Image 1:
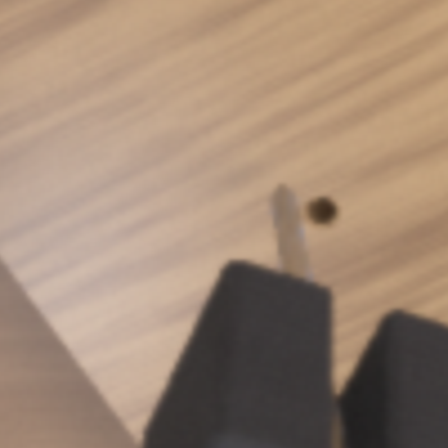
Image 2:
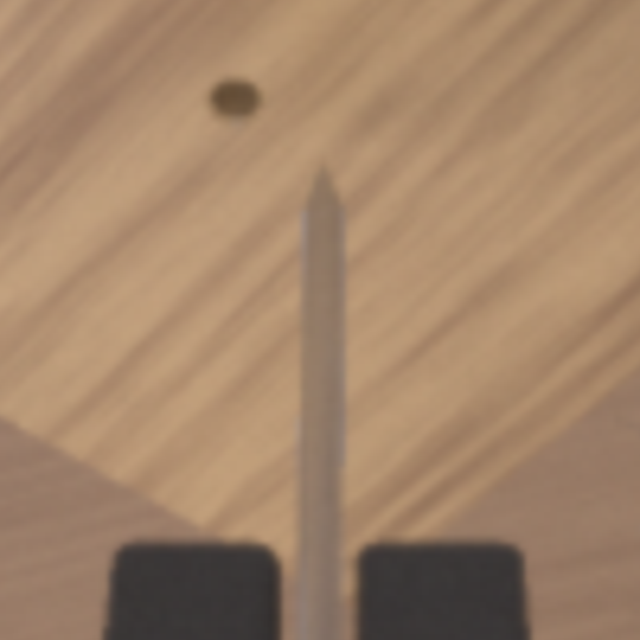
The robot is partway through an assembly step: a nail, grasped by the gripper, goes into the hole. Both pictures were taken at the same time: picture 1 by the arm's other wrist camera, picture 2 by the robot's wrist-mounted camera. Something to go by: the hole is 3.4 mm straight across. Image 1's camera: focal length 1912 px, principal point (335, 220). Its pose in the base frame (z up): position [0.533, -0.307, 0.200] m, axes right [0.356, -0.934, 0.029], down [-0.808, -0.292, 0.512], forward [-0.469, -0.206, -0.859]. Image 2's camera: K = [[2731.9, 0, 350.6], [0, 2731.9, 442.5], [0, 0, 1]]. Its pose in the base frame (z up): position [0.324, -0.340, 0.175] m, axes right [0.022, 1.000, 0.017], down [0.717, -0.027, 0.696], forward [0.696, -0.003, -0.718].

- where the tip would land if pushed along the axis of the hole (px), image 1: (280, 170)
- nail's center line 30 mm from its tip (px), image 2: (320, 518)
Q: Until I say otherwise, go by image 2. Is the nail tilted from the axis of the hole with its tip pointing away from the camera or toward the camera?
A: toward
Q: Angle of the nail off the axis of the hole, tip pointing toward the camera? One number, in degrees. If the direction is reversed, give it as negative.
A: 8
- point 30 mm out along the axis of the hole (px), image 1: (328, 376)
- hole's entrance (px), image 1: (321, 213)
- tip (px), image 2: (323, 166)
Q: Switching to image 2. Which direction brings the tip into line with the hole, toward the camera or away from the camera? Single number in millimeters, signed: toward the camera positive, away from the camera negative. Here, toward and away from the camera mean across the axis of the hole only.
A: 3
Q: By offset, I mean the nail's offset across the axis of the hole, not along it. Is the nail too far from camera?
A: Yes
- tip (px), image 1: (280, 185)
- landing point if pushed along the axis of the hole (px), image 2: (323, 139)
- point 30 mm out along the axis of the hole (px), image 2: (229, 402)
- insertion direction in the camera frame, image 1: [-0.03, -0.51, 0.86]
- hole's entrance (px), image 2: (236, 102)
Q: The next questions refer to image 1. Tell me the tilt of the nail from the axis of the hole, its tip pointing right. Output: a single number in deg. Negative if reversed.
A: -4
